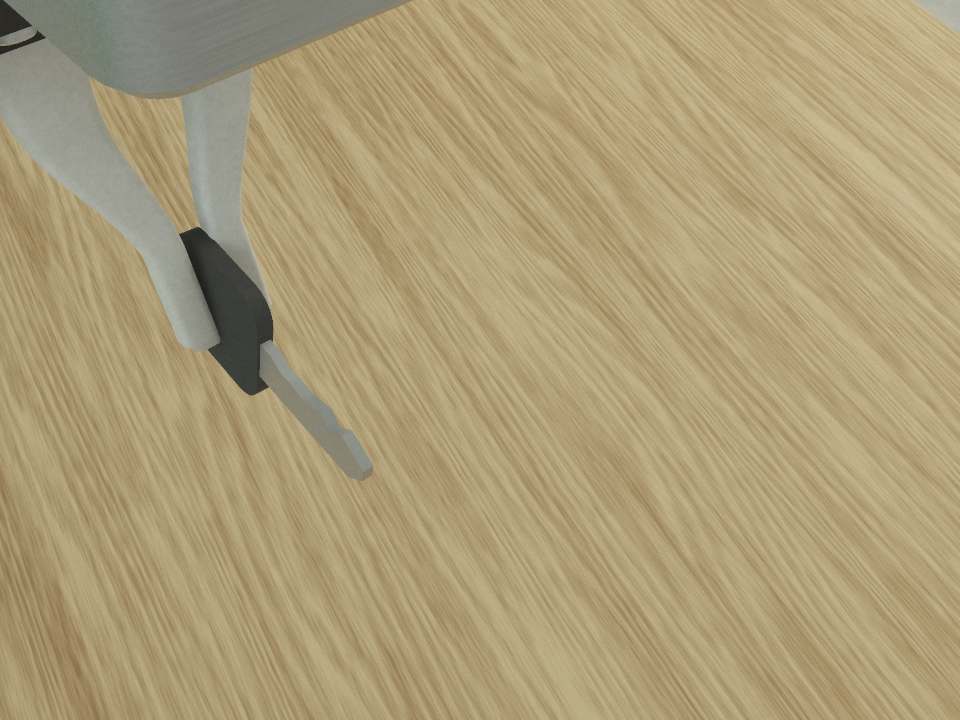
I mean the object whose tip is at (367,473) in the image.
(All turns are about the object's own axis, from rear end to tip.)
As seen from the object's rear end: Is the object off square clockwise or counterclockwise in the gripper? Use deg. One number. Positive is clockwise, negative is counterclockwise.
-6
